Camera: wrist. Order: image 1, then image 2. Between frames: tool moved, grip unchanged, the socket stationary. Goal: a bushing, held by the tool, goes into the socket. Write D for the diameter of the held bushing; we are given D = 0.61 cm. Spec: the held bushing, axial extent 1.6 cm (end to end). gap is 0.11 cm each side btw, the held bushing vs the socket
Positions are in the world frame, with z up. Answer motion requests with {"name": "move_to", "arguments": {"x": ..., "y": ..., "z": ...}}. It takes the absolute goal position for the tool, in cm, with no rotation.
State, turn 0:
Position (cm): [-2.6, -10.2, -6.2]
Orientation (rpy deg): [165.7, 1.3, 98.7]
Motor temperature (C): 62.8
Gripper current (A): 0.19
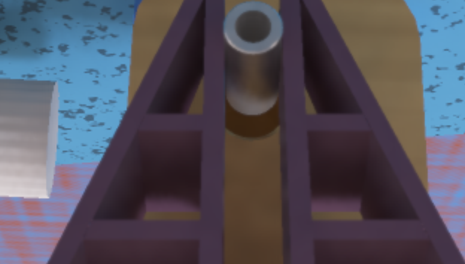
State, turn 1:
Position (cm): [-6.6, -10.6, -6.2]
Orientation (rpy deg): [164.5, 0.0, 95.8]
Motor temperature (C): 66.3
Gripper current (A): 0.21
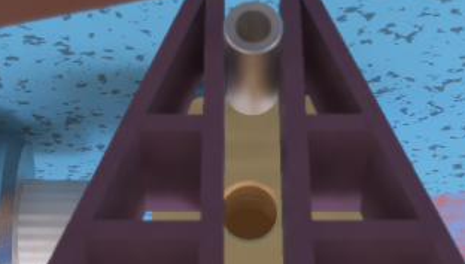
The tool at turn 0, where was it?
[-2.6, -10.2, -6.2]
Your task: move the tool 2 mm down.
{"name": "move_to", "arguments": {"x": -6.6, "y": -10.6, "z": -6.4}}
